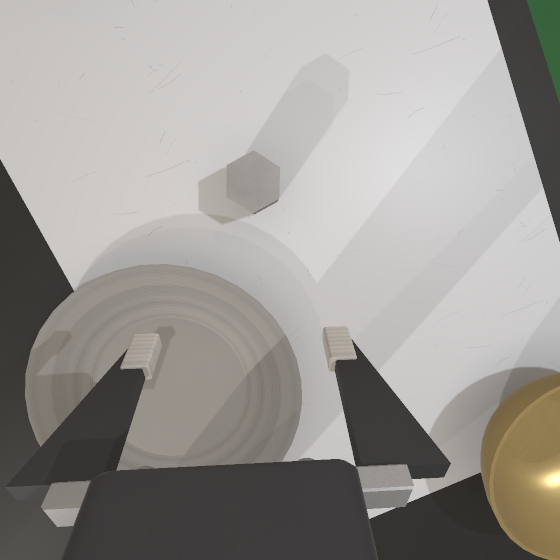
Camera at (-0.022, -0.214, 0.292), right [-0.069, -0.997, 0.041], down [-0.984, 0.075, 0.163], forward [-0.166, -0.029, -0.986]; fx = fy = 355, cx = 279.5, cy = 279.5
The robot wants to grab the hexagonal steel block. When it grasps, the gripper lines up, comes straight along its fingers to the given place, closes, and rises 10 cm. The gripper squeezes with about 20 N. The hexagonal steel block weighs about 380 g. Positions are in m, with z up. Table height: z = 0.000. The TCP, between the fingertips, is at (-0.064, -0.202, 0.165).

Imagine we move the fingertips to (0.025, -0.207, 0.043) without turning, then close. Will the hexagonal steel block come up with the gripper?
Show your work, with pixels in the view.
Open fingertips: (204, 151) and (294, 150)
Their height above the table: 0.043 m
Way in: clear.
The fingers overlap it by 0.001 m from their tips.
They meet a corner or a slope.
That's too steep for friction to hold.
Answer: No.
